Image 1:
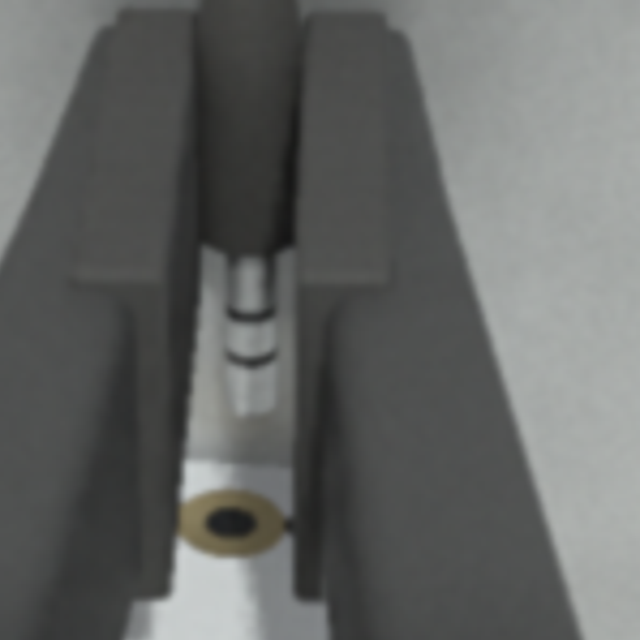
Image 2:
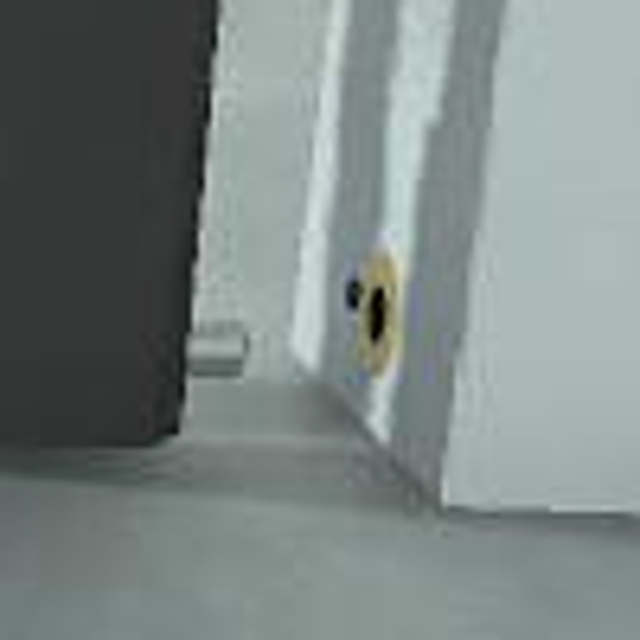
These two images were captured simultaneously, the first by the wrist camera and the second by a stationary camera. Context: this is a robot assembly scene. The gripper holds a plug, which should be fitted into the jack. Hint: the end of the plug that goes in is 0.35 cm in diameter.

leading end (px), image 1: x=251, y=405
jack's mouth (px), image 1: x=230, y=523
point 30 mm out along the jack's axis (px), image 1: x=252, y=147
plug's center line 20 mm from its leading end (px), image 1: x=250, y=150
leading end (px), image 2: x=242, y=349
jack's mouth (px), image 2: x=377, y=314
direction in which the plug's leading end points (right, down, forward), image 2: [0.95, 0.00, 0.31]
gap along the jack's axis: 8.0 mm
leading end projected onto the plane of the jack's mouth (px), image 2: x=368, y=355
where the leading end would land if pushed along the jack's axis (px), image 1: x=245, y=499
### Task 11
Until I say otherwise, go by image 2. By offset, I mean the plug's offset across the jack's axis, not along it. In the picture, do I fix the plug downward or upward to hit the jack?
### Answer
Fix it upward in the picture.
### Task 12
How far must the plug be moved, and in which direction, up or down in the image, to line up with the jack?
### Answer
2.5 mm up
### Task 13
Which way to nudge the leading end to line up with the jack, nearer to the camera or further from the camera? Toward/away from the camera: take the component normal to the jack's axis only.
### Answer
nearer
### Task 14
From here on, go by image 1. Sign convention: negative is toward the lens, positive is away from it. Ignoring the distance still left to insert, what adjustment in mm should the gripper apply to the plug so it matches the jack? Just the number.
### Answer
-2.7
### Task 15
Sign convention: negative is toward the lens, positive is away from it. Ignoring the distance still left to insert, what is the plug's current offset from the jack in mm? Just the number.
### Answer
2.7
